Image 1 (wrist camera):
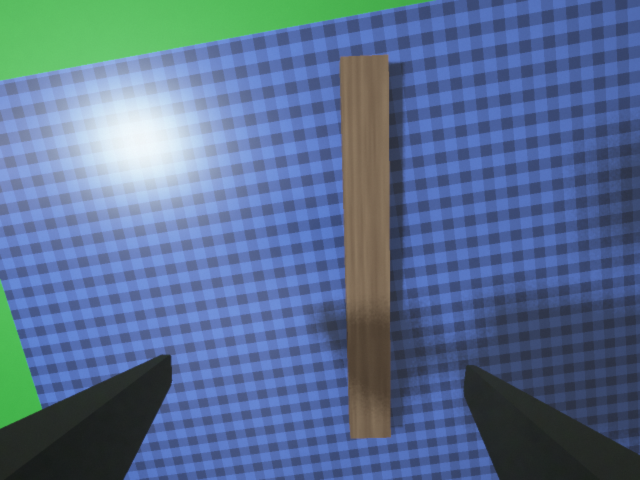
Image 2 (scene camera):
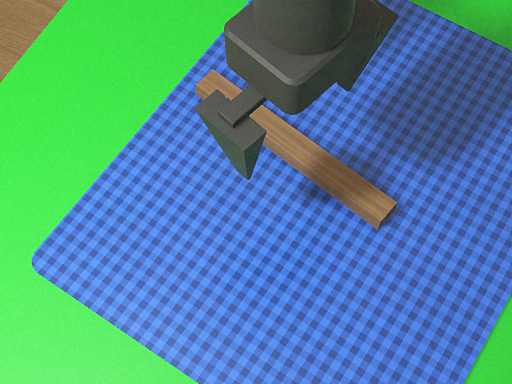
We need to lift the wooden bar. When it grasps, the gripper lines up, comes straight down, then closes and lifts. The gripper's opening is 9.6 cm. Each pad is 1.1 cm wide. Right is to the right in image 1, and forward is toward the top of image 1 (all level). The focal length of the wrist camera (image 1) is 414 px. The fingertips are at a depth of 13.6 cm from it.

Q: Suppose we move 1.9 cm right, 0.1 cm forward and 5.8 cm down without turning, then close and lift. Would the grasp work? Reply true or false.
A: false

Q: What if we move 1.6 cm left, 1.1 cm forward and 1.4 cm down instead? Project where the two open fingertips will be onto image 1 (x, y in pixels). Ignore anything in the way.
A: [139, 320] and [409, 330]

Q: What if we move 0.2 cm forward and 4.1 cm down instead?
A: [206, 316] and [432, 324]

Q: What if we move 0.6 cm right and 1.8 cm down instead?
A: [204, 344] and [464, 353]

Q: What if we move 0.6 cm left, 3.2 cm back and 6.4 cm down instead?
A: [212, 364] and [405, 371]

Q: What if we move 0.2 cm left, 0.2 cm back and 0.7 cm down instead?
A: [173, 365] and [452, 374]

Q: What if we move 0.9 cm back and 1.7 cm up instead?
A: [152, 424] and [481, 436]
